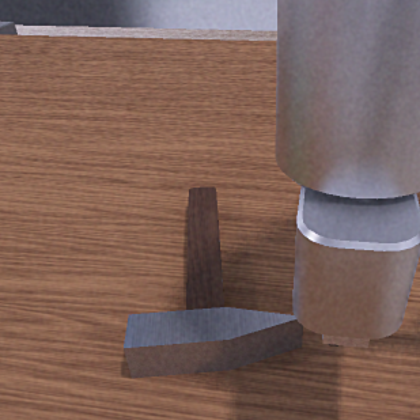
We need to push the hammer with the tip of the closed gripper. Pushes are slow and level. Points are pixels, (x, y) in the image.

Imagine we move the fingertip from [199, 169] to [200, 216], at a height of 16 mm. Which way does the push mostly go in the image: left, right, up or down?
down

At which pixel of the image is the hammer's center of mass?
[201, 330]

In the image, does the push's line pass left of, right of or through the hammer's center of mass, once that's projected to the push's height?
Through it

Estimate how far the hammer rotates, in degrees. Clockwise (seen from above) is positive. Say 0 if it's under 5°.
0
